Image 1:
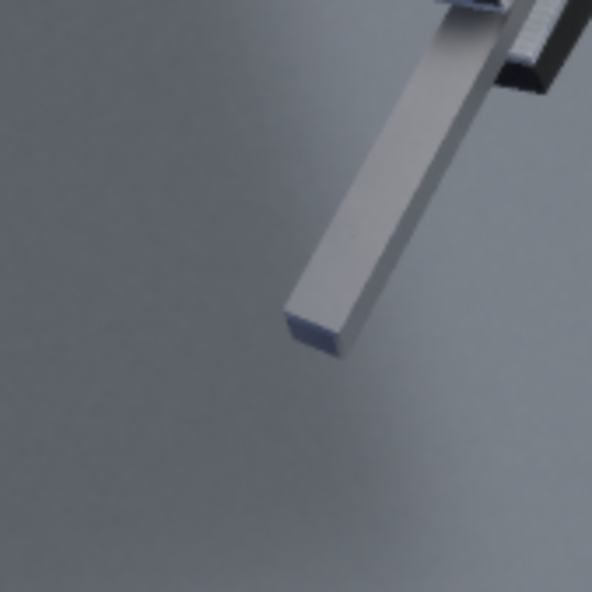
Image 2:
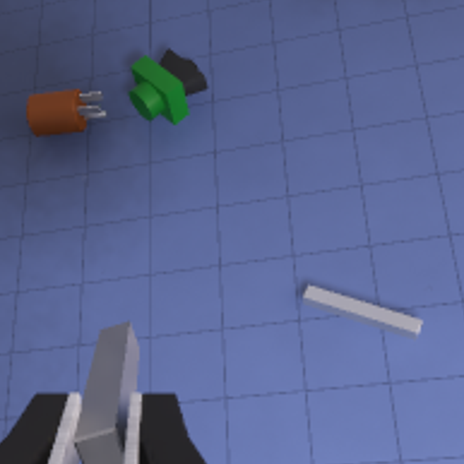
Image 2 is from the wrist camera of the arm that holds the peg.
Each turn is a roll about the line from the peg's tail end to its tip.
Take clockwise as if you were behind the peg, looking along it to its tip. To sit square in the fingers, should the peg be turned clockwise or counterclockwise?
Clockwise
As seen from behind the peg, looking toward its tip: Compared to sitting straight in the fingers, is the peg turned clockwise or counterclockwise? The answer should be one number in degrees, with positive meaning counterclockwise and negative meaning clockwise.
17
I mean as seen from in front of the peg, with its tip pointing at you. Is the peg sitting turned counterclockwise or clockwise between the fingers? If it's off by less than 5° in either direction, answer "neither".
Clockwise
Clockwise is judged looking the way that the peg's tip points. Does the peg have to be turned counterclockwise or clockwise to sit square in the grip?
Clockwise
